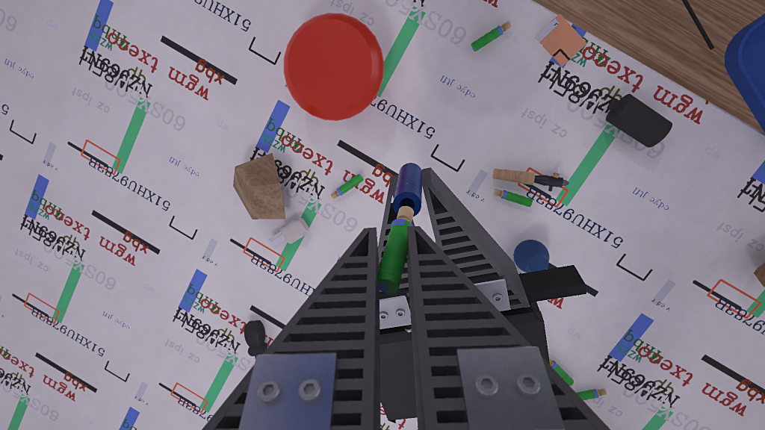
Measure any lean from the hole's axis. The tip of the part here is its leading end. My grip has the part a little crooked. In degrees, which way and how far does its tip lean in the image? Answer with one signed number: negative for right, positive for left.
-6°

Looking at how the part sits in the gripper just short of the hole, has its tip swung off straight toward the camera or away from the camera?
Its tip has swung 21° toward the camera.
